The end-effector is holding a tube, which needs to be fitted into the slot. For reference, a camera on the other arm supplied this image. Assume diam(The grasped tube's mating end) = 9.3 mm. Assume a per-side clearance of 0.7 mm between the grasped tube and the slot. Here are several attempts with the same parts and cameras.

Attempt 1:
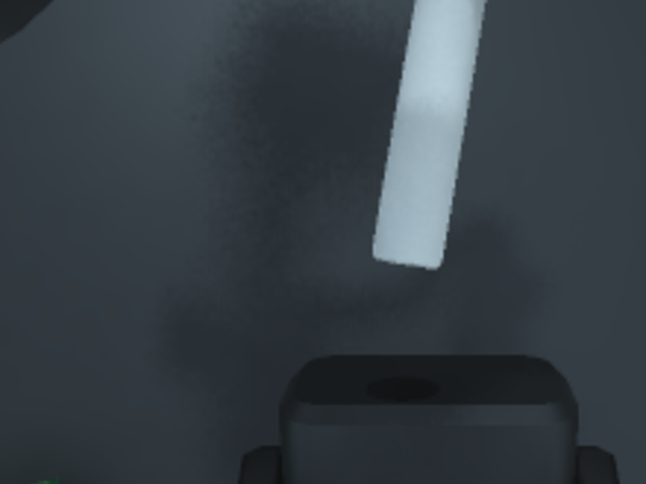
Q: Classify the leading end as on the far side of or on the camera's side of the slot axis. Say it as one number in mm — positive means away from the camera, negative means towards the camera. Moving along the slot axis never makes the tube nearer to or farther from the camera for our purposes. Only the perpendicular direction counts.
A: -2.6

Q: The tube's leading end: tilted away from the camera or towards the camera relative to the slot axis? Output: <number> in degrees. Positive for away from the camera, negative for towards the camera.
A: -13

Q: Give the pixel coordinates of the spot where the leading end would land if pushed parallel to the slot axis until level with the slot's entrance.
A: (407, 394)

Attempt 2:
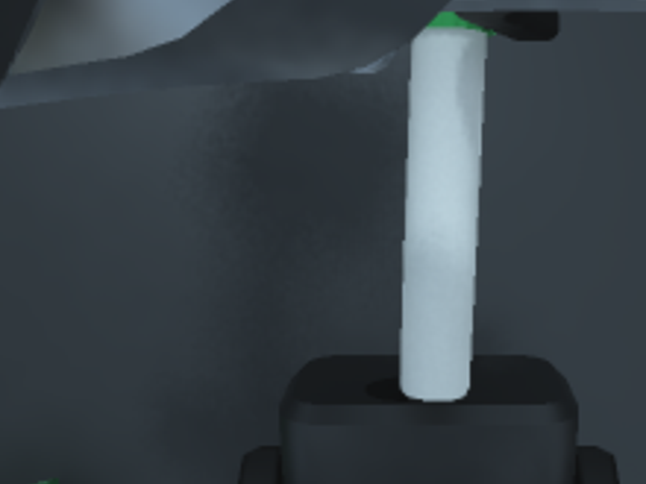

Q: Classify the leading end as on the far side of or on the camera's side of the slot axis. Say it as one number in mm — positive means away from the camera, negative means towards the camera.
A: -5.9

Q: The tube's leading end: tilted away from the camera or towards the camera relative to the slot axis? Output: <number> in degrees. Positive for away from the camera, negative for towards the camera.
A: -4

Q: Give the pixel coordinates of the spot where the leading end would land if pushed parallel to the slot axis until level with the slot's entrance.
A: (434, 402)

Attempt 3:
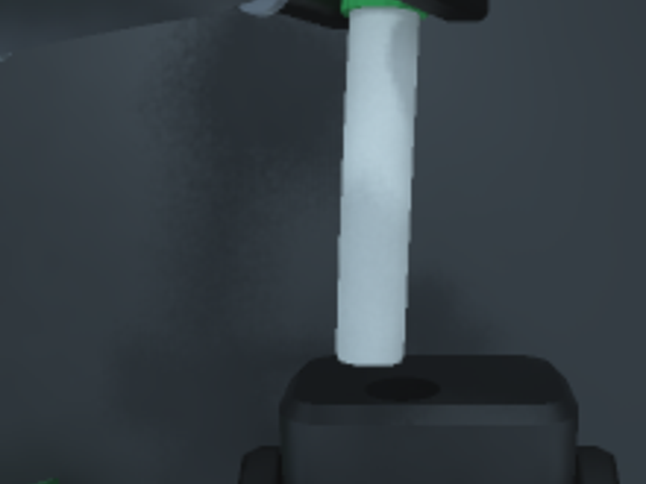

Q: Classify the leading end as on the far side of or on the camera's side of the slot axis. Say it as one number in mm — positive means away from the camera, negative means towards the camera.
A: -1.5

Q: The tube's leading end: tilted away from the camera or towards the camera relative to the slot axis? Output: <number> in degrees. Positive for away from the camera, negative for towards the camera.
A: -7

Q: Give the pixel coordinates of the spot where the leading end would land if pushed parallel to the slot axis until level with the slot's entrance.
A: (370, 392)

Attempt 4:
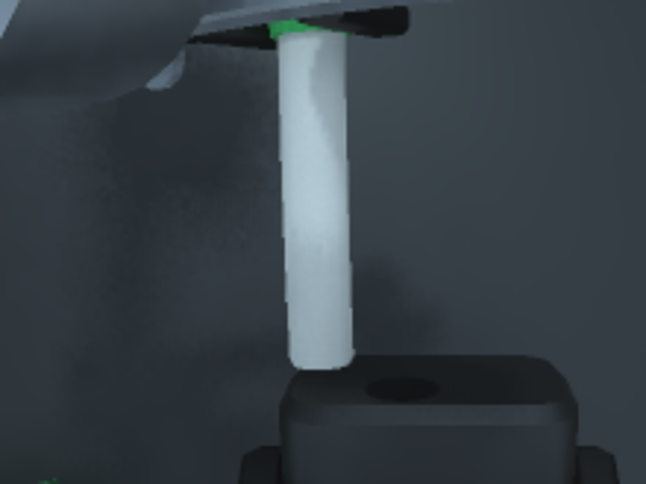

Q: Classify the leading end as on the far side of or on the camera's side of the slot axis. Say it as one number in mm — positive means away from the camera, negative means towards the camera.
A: 6.5

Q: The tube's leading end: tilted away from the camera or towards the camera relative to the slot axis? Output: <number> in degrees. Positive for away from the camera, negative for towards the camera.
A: -4

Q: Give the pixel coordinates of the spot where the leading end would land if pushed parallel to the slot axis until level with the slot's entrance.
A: (322, 376)

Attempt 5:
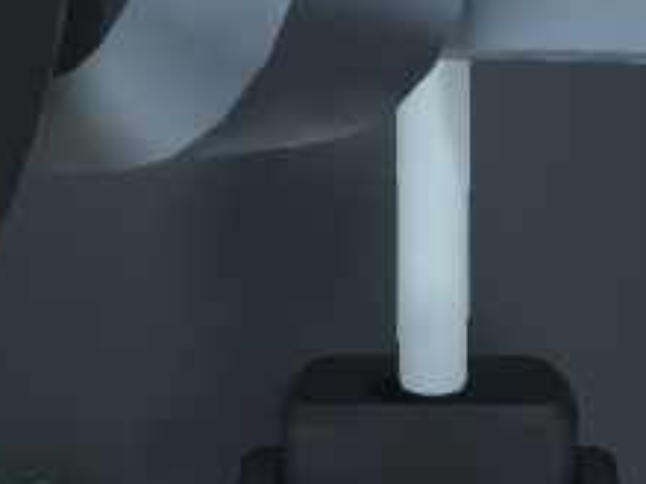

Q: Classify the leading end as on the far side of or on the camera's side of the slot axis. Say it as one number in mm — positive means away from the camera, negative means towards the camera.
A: -2.5

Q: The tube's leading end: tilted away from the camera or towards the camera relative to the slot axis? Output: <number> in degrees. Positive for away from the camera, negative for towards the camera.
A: 0

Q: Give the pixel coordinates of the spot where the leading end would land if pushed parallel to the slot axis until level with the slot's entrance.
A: (432, 394)

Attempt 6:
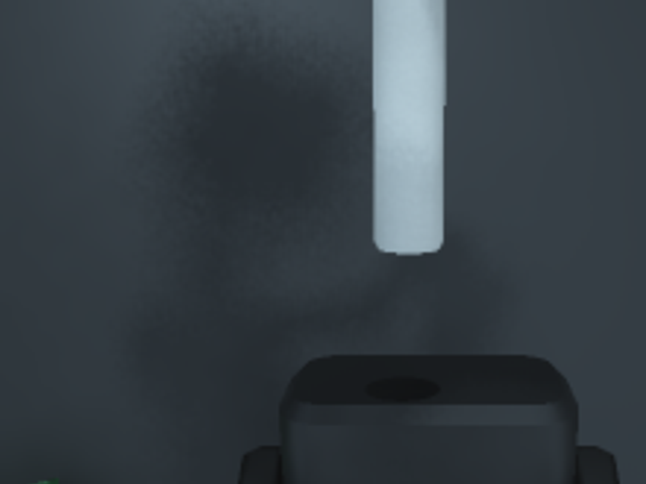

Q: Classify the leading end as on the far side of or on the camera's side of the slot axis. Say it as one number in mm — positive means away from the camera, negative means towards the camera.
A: 1.9

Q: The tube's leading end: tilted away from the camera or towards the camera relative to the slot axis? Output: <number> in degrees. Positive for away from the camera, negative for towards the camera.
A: 0

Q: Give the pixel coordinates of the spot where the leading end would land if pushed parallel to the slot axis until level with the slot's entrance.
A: (409, 384)

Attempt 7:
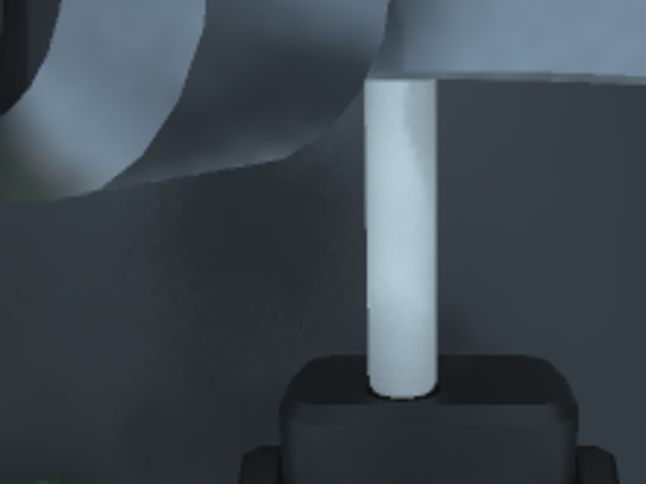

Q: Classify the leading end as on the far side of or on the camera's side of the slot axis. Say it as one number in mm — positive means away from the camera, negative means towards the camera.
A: 0.0

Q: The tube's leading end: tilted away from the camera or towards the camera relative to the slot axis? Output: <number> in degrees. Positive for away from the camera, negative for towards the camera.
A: 0

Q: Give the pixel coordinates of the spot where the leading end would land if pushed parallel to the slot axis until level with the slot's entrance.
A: (402, 388)

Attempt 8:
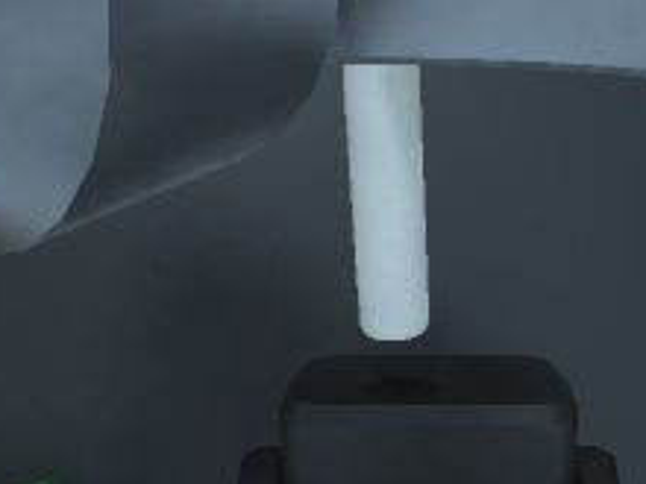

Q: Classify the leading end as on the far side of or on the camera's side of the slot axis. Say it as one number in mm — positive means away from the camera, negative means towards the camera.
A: -1.8

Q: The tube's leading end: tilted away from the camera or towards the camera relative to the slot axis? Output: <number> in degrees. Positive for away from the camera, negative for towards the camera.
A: 8

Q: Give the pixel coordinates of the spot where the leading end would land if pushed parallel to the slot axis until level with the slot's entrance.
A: (395, 393)
